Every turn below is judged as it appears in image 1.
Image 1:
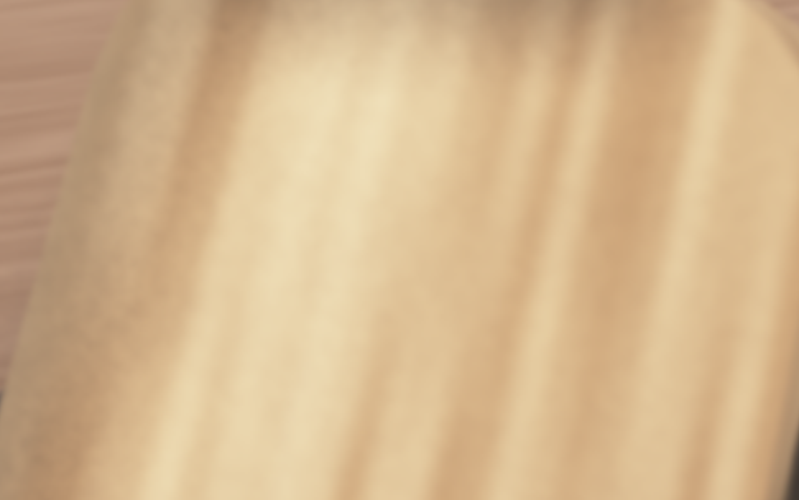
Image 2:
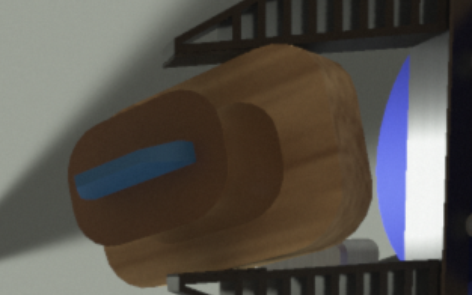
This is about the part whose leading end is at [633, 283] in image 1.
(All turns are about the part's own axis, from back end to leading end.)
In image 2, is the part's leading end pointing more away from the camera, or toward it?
toward

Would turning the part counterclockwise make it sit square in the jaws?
yes
